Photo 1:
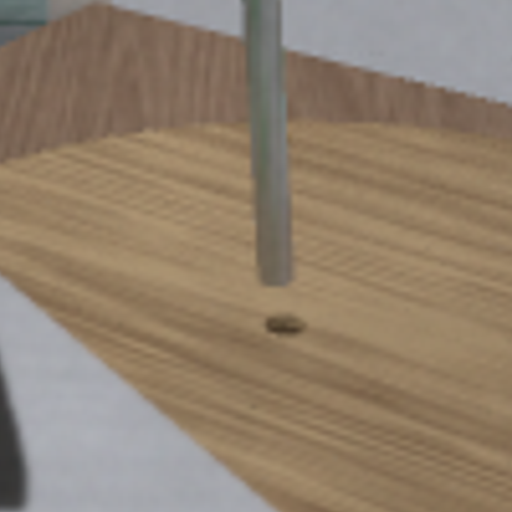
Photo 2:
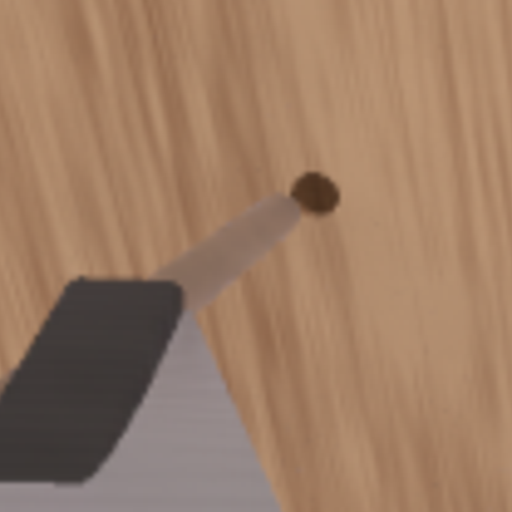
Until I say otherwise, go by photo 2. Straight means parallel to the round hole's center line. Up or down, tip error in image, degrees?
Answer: Down 8°
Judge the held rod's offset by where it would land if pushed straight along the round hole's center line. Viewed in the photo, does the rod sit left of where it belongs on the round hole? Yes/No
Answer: Yes
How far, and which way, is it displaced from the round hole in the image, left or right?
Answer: 2.1 mm left
